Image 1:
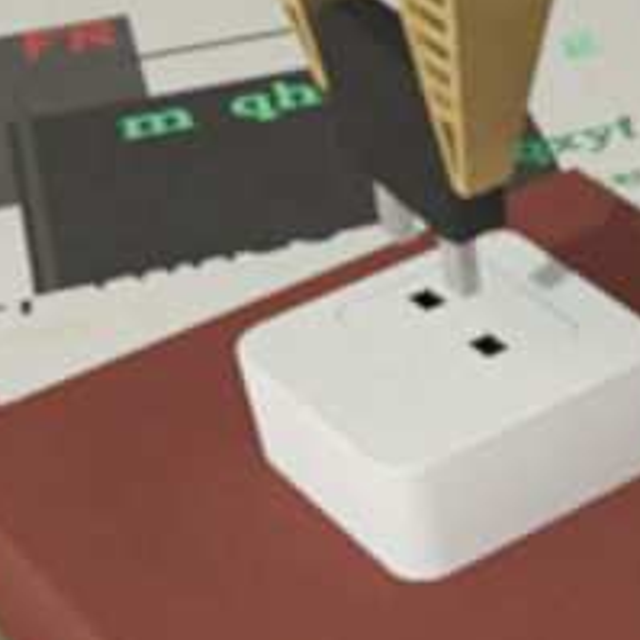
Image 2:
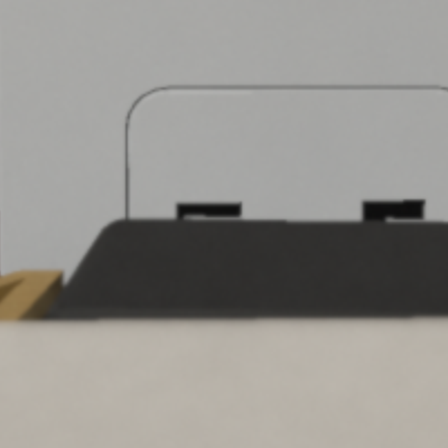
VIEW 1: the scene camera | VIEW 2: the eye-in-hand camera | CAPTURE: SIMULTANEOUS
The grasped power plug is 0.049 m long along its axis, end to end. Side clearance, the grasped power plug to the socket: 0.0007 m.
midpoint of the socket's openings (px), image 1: (457,322)
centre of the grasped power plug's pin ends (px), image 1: (431,261)
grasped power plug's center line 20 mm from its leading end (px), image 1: (419,174)
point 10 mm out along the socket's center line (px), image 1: (448,279)
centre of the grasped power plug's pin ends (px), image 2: (314,234)
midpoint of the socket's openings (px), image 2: (301,223)
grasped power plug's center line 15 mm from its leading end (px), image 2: (308,274)
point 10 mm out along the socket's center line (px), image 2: (307,245)
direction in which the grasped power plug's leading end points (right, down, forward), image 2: [-0.04, -0.15, 0.99]
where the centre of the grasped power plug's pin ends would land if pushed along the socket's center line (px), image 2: (306,201)
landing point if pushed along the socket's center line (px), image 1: (444,326)

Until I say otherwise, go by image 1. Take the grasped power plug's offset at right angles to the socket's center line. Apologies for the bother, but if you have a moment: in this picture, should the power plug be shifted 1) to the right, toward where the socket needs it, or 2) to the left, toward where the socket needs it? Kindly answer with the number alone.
1

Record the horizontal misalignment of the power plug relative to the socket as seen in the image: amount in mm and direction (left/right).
2.6 mm left

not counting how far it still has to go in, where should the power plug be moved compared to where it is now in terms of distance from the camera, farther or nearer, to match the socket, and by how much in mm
farther, 0.7 mm

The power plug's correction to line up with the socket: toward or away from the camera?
Away

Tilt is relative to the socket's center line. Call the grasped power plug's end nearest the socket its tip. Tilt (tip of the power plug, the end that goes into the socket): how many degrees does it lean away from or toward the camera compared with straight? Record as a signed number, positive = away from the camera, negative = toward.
5°
